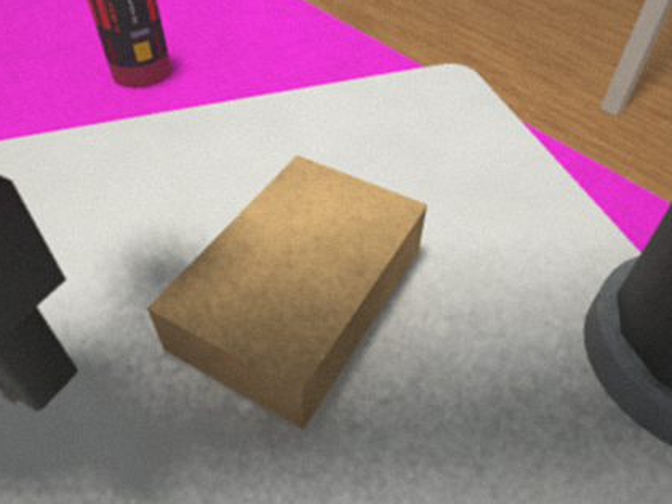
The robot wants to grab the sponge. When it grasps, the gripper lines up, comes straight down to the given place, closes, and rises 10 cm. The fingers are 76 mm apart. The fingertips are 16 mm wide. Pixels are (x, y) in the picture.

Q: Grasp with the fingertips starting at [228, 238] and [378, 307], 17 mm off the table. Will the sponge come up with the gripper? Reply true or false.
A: true
